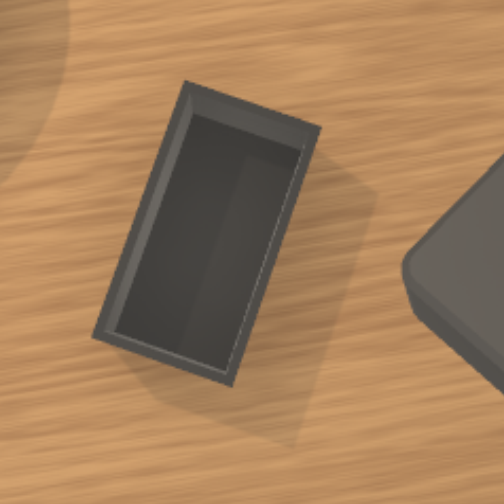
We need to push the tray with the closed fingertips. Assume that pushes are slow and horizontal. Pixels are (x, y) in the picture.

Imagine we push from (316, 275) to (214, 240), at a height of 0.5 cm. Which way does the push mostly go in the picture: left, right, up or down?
left

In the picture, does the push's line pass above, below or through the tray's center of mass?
Through it

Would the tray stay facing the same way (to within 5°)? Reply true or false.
true
